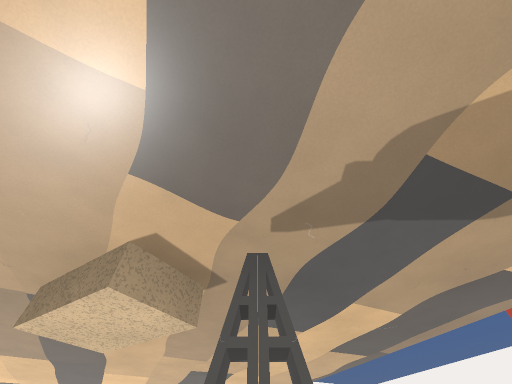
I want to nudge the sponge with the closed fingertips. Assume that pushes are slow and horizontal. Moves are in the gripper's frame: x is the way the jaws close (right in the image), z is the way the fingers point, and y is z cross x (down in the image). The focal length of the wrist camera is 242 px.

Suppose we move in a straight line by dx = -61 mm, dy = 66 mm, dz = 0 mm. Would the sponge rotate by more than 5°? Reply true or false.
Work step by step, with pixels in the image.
The push goes from [257, 259] to [166, 315].
In the image, it goes mostly left.
The center of mass is at [114, 305]. Projected to the push's height, it's at [111, 312].
The push's line passes below the center of mass.
Pushing left, below the center of mass, turns it clockwise.
Answer: true

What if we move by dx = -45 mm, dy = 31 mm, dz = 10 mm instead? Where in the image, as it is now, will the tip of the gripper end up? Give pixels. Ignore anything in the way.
[182, 274]
